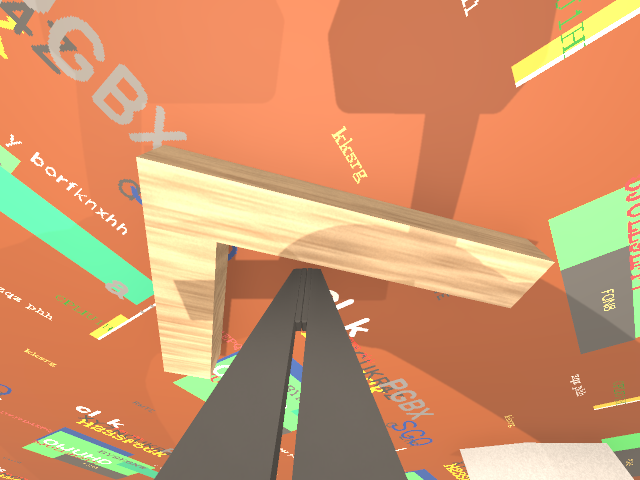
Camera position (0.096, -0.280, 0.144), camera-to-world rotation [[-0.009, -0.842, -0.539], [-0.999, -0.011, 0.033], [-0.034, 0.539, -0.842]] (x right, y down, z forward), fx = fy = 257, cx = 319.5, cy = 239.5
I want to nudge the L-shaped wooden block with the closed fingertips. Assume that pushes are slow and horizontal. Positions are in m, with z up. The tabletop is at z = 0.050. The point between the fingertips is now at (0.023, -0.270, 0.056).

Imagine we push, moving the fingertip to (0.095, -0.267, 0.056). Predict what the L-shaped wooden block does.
It slides, and turns counterclockwise by about 15° (seen from above).
